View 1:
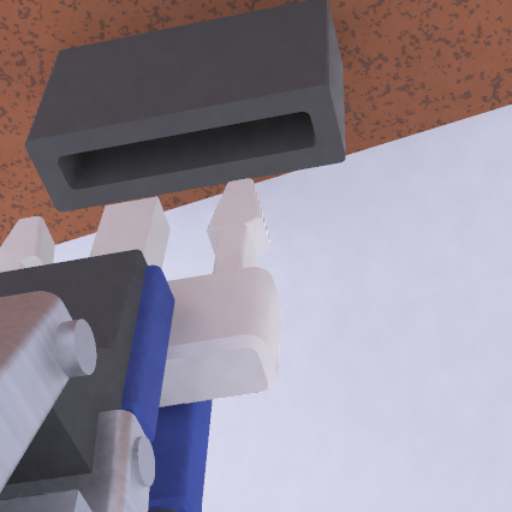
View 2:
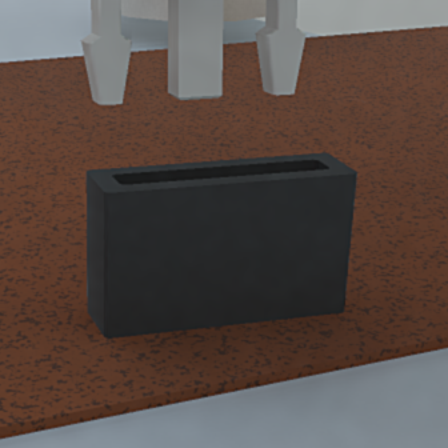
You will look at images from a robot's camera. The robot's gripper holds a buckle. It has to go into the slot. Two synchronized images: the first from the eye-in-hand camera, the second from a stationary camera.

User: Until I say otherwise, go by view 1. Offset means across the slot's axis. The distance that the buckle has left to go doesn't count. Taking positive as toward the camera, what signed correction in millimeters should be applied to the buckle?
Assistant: +2.7 mm

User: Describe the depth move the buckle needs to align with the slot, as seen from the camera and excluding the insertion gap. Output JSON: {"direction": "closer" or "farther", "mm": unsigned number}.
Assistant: {"direction": "closer", "mm": 2.7}

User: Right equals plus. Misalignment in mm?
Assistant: -4.9 mm

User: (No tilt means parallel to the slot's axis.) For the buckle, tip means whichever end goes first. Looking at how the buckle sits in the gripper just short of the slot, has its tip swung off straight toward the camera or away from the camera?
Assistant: Its tip has swung 4° away from the camera.

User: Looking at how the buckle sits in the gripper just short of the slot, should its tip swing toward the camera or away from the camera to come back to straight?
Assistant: Its tip should swing 4° toward the camera.

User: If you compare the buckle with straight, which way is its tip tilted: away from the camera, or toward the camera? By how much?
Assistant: Away from the camera, 4 degrees

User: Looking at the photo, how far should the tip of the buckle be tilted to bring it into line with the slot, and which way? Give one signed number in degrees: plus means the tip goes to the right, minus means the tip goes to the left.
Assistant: -2°

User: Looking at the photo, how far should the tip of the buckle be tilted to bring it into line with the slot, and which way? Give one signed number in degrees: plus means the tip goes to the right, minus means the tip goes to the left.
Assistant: -2°

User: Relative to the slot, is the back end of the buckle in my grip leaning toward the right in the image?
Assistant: No
